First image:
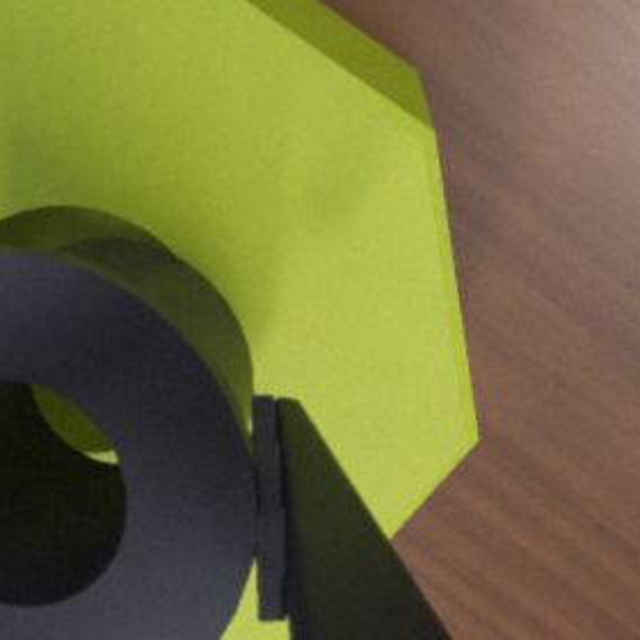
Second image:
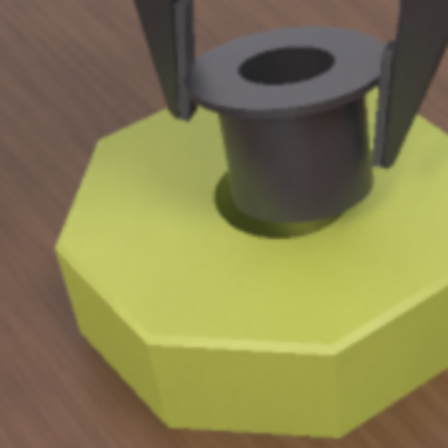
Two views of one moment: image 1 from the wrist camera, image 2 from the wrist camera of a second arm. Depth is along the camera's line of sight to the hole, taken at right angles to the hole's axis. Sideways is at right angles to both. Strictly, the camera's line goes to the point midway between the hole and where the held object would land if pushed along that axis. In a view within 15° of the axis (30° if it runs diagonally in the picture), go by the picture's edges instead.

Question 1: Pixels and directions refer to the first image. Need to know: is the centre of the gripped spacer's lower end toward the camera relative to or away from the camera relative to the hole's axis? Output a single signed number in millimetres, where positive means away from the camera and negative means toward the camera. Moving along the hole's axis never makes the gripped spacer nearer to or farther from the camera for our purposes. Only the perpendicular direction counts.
0.0
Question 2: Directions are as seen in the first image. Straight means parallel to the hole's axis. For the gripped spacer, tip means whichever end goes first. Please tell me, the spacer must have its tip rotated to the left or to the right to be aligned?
To the left.
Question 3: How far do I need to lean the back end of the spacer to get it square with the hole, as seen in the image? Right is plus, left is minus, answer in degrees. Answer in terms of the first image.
10°
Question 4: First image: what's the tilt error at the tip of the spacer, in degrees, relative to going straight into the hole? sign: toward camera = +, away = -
-6°
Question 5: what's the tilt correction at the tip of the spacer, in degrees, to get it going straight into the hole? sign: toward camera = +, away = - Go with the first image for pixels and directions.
+6°
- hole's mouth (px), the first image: (73, 334)
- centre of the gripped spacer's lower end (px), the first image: (115, 376)
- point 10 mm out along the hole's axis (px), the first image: (51, 379)
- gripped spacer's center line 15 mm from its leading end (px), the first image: (68, 431)
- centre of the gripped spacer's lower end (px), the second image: (303, 187)
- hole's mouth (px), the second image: (283, 192)
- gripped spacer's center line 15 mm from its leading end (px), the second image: (294, 124)
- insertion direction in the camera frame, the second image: [0.03, 0.65, 0.76]
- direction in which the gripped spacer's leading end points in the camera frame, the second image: [0.09, 0.78, 0.62]
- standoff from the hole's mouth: 4.6 mm
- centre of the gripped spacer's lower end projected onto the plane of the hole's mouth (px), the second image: (304, 203)
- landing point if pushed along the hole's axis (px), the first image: (123, 355)
